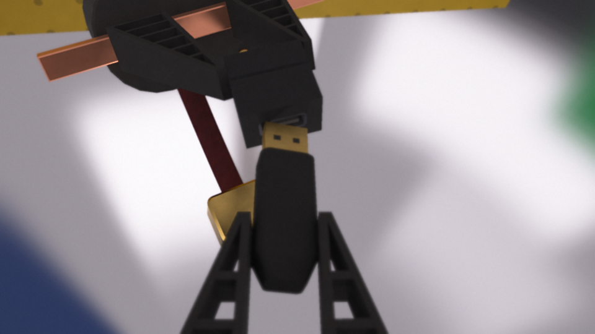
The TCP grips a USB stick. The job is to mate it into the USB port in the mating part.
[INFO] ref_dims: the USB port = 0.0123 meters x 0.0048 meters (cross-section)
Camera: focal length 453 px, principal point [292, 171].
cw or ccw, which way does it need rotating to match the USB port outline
ccw

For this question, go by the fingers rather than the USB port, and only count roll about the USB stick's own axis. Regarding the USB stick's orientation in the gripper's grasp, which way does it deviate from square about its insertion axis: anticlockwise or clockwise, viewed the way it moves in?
Clockwise

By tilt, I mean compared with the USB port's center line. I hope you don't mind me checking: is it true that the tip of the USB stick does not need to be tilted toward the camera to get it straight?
No

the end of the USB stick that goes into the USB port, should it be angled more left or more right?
left

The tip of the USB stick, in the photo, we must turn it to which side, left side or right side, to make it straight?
left
